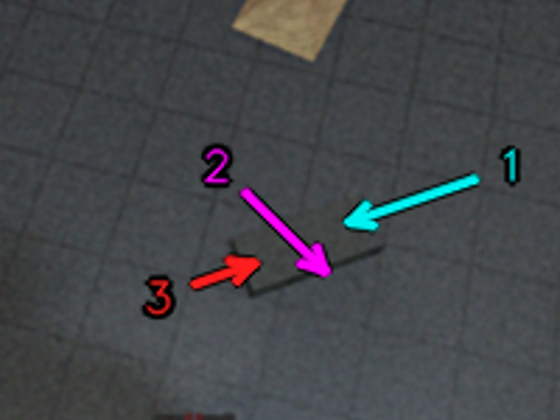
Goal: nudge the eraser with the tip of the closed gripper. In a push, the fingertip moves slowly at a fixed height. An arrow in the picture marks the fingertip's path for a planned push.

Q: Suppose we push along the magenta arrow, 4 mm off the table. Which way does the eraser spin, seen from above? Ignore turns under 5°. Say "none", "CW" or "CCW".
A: CCW
